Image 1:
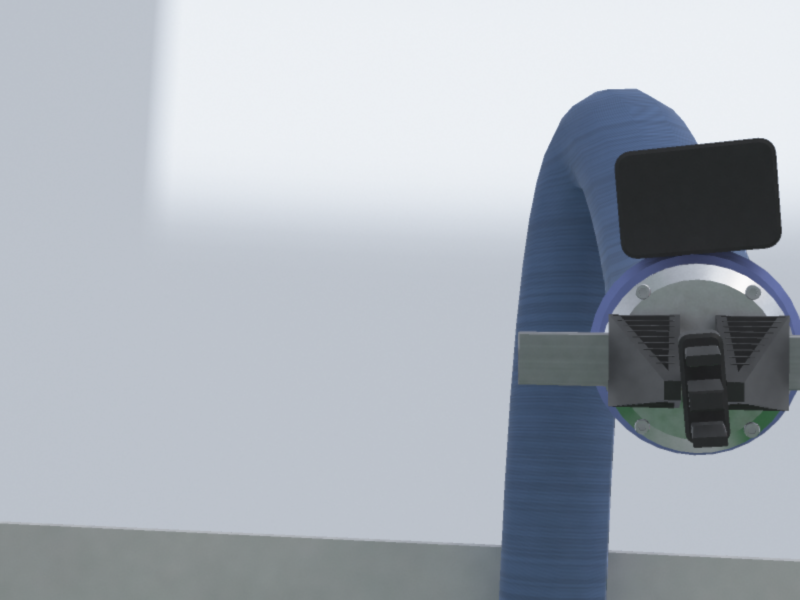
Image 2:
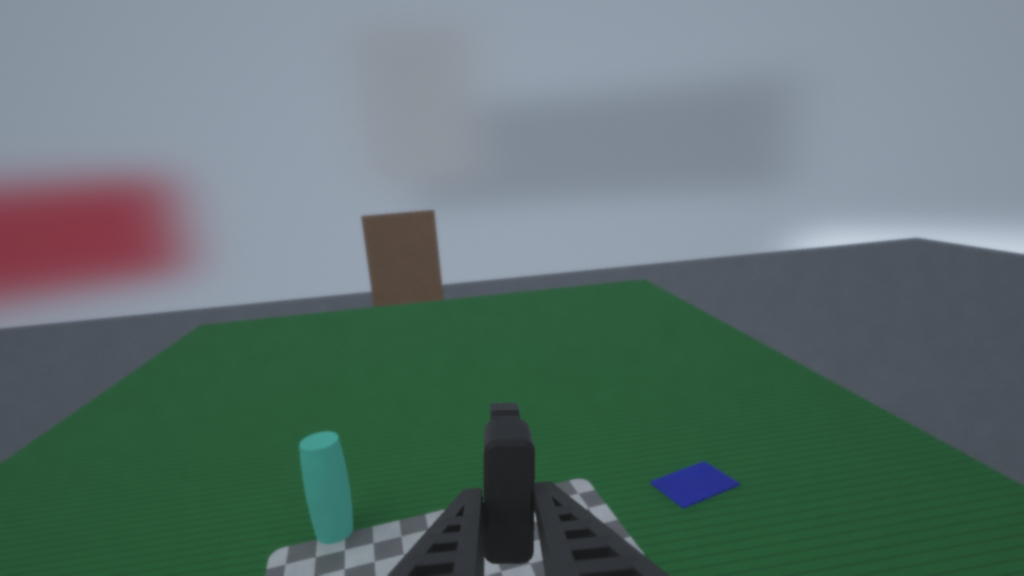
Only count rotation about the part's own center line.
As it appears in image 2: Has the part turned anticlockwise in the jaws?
no
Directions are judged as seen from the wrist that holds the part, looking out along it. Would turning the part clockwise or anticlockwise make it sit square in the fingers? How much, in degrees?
5 degrees anticlockwise
